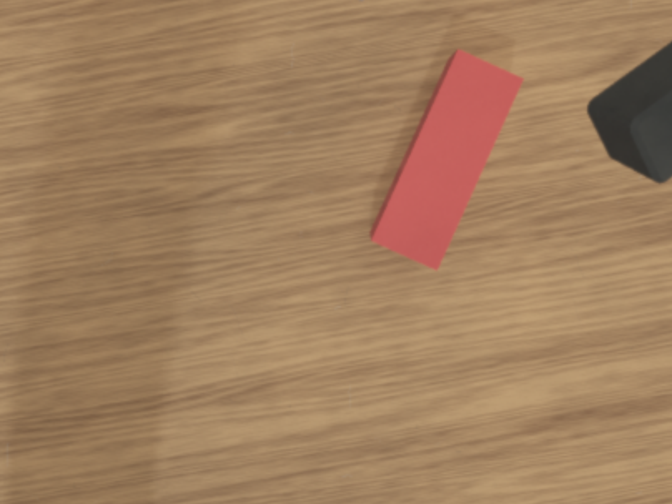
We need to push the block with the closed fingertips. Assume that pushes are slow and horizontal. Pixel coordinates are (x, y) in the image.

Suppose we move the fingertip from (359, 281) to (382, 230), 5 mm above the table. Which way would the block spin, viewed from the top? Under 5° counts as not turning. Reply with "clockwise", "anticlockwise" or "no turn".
no turn
